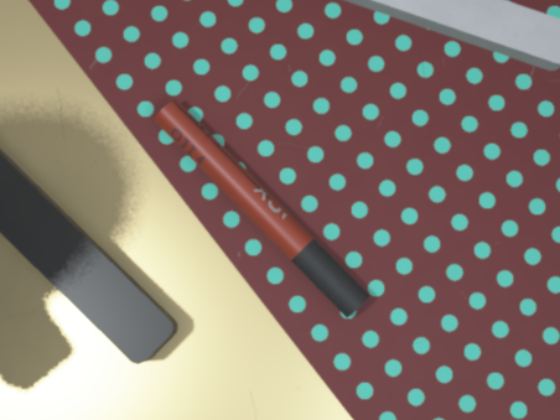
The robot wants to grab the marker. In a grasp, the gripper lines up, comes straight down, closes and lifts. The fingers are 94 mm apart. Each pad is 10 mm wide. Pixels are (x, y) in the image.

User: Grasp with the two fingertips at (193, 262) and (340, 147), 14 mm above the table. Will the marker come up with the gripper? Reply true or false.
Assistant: false
